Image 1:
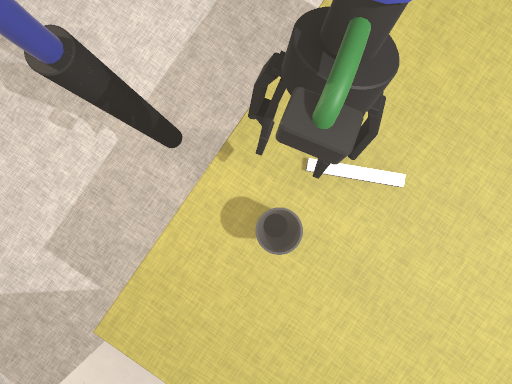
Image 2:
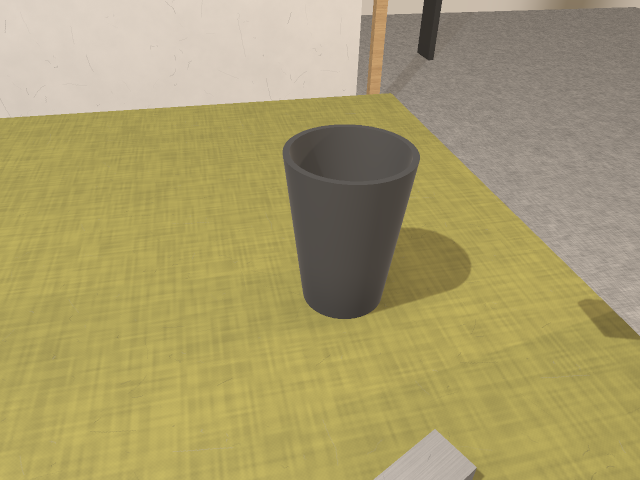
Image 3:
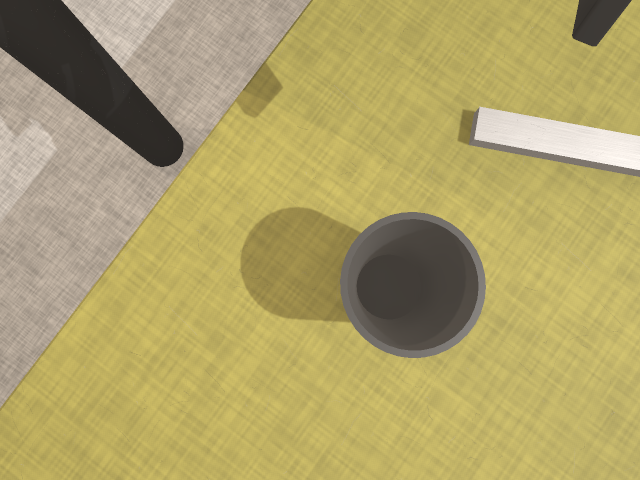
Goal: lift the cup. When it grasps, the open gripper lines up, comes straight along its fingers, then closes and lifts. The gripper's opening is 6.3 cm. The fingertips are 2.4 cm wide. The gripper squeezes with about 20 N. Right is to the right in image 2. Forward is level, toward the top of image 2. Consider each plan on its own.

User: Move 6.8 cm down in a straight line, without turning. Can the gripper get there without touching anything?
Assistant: Yes

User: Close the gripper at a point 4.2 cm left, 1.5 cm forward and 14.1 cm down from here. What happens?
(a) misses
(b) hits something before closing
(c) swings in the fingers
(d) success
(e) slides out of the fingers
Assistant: a

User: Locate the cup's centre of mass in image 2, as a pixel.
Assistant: (345, 230)

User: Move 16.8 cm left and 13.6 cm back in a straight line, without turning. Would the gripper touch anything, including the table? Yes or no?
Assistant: No

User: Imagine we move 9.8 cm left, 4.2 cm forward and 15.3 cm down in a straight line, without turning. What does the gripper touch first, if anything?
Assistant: The cup

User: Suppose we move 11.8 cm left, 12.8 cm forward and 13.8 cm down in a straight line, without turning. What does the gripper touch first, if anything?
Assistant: The cup
